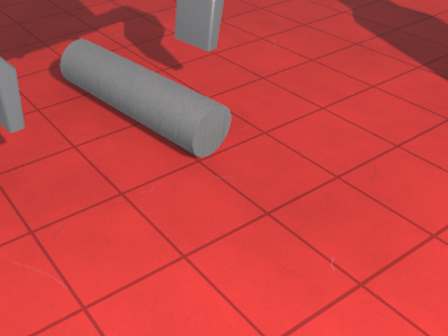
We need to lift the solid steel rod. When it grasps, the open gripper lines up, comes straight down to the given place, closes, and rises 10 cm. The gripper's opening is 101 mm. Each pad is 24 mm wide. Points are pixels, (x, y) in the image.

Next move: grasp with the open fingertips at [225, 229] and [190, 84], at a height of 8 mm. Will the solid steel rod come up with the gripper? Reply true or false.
false
